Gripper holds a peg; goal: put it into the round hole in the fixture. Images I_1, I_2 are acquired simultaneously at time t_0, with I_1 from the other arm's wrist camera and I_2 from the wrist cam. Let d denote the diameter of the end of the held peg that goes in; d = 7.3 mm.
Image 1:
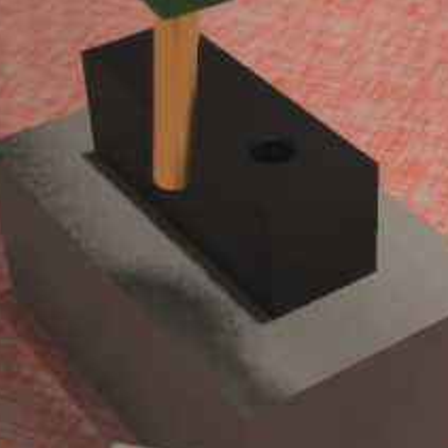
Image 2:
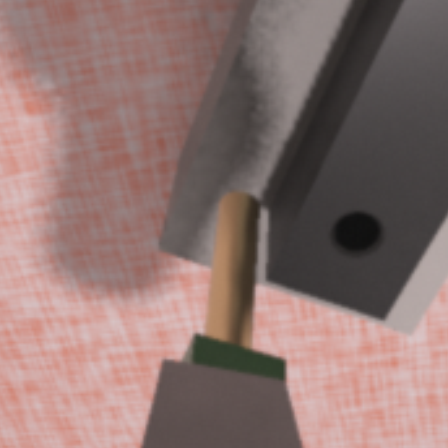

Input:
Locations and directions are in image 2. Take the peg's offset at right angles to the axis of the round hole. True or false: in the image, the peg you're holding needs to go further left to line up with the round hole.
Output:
False

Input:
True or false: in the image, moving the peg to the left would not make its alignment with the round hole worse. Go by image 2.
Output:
False

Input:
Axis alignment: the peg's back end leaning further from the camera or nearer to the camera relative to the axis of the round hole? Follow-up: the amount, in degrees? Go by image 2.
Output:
7 degrees further

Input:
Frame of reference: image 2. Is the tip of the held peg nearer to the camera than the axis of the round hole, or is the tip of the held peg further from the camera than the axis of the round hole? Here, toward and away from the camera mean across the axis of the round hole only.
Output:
Nearer

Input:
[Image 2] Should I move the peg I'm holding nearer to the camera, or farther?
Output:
I should move it farther.
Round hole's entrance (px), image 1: (272, 148)
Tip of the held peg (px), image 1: (172, 181)
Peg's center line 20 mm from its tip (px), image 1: (174, 91)
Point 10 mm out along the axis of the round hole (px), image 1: (270, 104)
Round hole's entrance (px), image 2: (357, 234)
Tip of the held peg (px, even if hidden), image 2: (239, 204)
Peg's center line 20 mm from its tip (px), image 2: (233, 280)
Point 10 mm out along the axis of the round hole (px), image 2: (361, 265)
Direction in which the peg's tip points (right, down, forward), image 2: [0.01, -0.64, 0.77]
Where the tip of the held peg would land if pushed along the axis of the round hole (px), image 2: (240, 197)
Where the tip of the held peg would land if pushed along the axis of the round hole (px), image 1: (173, 191)

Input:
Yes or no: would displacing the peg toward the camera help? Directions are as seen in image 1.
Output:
No

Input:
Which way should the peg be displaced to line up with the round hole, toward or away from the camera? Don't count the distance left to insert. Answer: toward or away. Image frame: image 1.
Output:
away

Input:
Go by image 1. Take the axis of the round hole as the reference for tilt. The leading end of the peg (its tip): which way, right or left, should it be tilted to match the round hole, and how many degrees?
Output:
Right, 5°

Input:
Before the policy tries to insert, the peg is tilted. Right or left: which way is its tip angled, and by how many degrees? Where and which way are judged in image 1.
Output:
Left, 5 degrees
